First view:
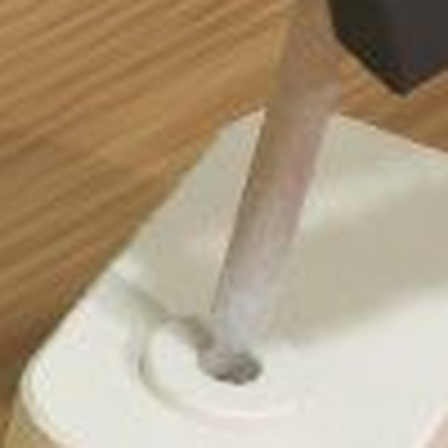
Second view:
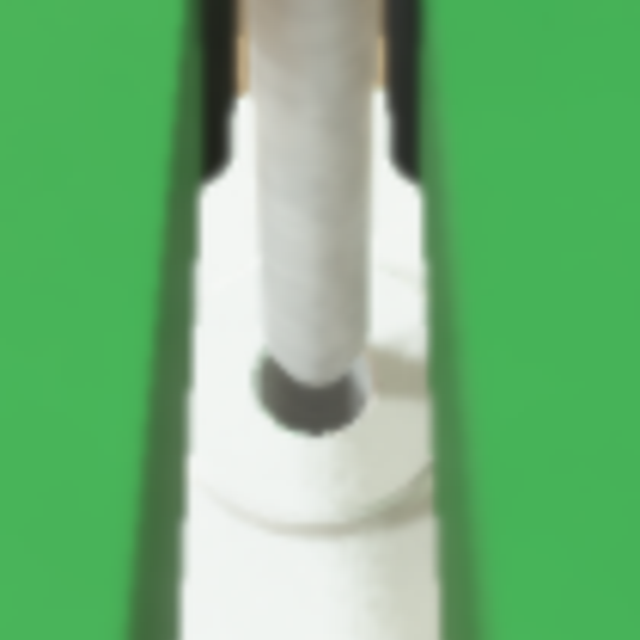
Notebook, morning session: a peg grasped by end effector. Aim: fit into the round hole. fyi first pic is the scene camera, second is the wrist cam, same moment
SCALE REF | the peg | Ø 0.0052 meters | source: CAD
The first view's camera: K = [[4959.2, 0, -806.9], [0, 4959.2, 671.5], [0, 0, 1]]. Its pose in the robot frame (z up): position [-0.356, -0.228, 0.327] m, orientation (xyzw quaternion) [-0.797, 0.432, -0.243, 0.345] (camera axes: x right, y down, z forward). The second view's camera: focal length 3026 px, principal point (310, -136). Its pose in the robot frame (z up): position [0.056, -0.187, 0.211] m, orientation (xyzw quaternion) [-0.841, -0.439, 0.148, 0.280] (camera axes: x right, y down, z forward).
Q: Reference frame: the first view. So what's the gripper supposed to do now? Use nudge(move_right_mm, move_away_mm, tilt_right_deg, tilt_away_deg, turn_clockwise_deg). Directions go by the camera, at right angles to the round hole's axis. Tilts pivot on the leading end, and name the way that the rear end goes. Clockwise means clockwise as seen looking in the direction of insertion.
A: nudge(0.1, 0.0, 0, 0, 0)
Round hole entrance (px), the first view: (228, 362)
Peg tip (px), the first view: (233, 340)
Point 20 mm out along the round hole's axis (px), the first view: (281, 172)
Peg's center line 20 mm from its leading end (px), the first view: (287, 150)
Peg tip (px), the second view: (316, 356)
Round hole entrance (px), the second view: (314, 379)
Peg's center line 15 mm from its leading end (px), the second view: (314, 194)
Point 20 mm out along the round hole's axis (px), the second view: (313, 163)
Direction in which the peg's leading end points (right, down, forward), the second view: [0.01, 0.60, 0.80]
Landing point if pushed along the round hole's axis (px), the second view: (316, 378)
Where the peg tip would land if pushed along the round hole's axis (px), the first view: (227, 362)
